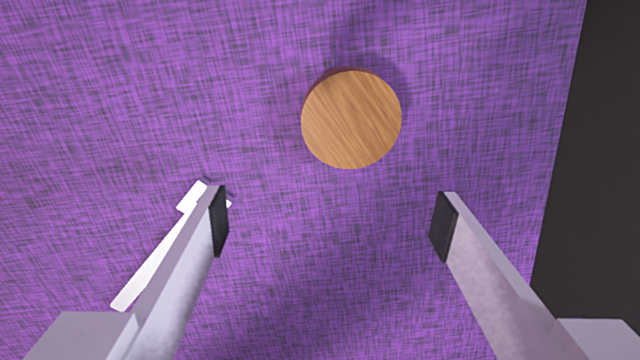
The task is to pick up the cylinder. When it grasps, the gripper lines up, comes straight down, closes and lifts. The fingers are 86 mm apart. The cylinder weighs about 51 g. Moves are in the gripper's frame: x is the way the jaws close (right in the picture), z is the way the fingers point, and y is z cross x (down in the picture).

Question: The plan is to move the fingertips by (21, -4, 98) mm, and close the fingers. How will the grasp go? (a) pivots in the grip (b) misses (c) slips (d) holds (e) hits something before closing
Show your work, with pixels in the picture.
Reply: Open fingertips: (292, 127) and (418, 132)
Their height above the table: 28 mm
Way in: clear.
Between the pads: nothing. They close 6 mm short of it.
Answer: b
